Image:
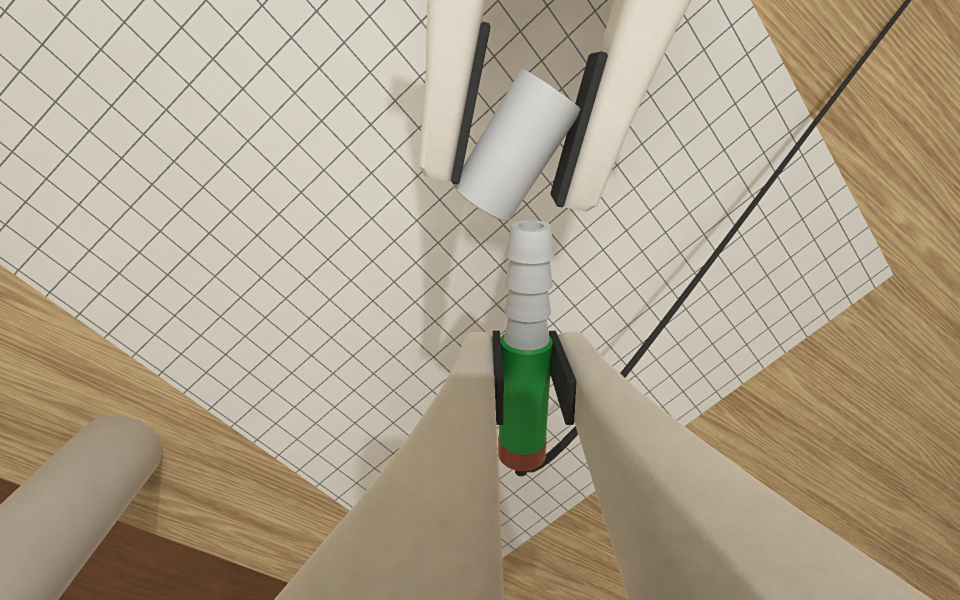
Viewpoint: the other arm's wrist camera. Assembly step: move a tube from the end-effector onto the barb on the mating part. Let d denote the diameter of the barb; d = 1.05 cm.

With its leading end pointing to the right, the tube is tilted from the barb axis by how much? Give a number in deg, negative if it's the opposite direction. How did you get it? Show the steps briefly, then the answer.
Leading end at [481, 202]
20 mm back along its center line: [534, 116]
If it were straight, that would be at [480, 100]
The difference has a component of 54.5 px to the right
At about 5.14 px/mm, that's 54.5 / 5.14 = 10.6 mm
Its tail end leans asin(10.6 / 20) = 32° that way, so its leading end points to the left
Answer: -32
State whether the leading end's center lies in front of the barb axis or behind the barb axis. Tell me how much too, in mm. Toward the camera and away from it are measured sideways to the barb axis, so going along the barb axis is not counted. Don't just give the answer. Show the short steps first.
Leading end at [481, 202], barb at [531, 225]
Gap along the axis ≈ 4.0 mm
Pushed straight on, it lands at [481, 220]
Its miss has a component of 4.1 px away from the viewer
Scale that way ≈ 1.41 px/mm
Offset = 4.1 / 1.41 = 2.9 mm
Answer: Behind, 2.9 mm
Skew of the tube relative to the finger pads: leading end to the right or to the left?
Left
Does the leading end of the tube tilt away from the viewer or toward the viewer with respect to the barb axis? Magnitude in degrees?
Toward, 4°
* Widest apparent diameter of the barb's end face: 39 px
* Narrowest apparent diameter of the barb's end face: 12 px
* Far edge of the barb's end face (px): [530, 219]
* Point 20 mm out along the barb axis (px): [535, 124]
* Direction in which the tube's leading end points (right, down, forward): [-0.53, 0.78, 0.34]
